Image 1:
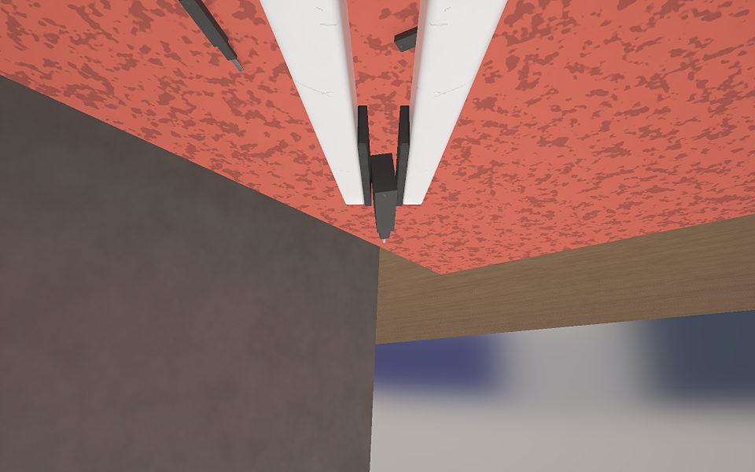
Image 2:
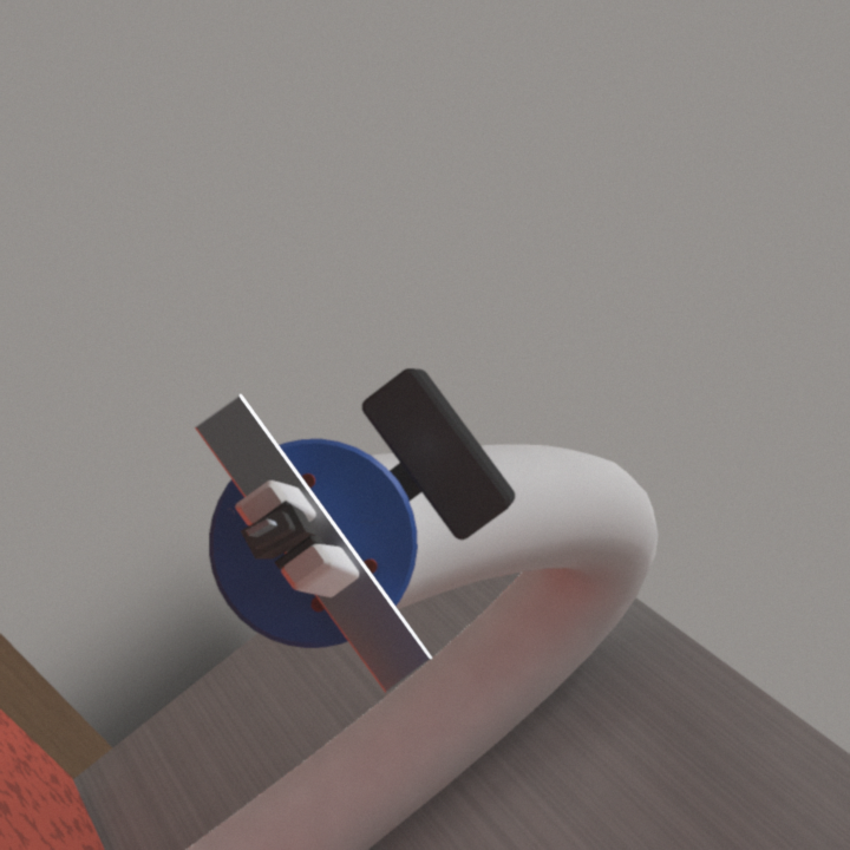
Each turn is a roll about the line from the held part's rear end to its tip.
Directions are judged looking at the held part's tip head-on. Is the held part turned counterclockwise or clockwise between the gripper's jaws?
clockwise
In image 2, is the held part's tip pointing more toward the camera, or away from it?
toward
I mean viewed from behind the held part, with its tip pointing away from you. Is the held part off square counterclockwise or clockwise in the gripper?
counterclockwise
